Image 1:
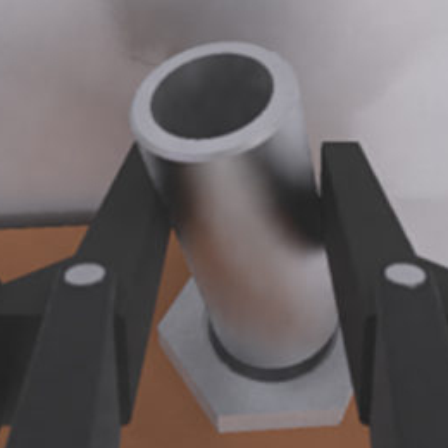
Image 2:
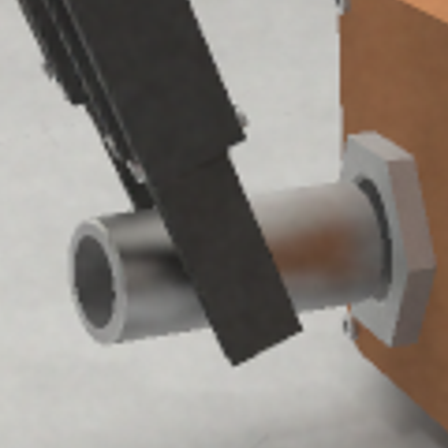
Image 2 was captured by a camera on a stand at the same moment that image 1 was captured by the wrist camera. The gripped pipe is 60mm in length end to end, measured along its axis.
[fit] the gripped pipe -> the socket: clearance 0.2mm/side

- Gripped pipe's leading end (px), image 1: (275, 309)
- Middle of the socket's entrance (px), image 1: (270, 320)
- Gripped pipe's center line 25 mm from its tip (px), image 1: (253, 234)
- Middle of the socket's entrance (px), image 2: (368, 240)
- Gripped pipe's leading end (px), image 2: (350, 242)
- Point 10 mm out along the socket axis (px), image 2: (323, 246)
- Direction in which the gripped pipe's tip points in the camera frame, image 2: [0.89, -0.17, 0.43]
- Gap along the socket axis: 3.7 mm
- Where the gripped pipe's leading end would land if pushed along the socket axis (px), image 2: (367, 240)
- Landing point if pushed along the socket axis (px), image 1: (275, 319)

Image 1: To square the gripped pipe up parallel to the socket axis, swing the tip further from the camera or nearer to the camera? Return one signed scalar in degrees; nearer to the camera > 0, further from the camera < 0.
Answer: 4

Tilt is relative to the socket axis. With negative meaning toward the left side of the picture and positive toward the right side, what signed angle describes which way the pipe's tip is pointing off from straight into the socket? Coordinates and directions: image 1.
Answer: +11°

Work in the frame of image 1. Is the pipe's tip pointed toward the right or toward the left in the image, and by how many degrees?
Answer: Toward the right, 11°
